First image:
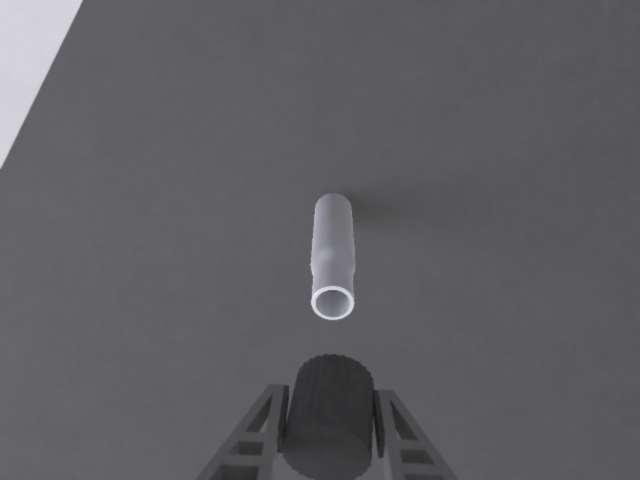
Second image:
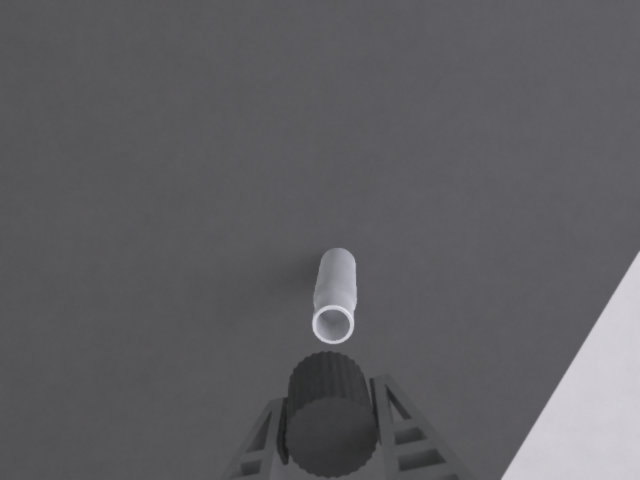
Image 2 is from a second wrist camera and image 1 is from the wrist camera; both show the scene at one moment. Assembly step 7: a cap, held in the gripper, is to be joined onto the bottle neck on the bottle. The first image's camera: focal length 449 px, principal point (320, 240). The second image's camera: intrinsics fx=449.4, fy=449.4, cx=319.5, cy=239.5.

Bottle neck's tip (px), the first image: (332, 303)
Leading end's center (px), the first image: (335, 382)
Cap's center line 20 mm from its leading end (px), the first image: (327, 439)
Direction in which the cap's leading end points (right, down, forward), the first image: [0.13, -0.50, 0.86]
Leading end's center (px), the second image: (327, 386)
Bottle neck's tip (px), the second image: (332, 325)
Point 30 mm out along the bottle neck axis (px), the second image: (329, 363)
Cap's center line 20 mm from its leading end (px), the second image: (330, 426)
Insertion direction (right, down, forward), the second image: [0.06, -0.25, 0.97]
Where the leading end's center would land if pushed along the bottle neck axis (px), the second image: (332, 329)
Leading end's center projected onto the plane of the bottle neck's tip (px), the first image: (335, 300)
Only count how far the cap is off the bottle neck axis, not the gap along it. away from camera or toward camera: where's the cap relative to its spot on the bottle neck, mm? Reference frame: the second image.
away from camera, 1.8 mm
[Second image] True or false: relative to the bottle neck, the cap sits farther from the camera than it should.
True
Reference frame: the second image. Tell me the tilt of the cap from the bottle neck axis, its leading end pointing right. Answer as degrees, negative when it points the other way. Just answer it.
-6
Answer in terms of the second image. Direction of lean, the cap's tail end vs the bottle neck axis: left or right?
Right
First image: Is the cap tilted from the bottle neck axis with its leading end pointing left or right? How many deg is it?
Right, 6 deg
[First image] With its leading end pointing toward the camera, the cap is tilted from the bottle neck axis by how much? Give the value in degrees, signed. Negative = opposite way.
-1
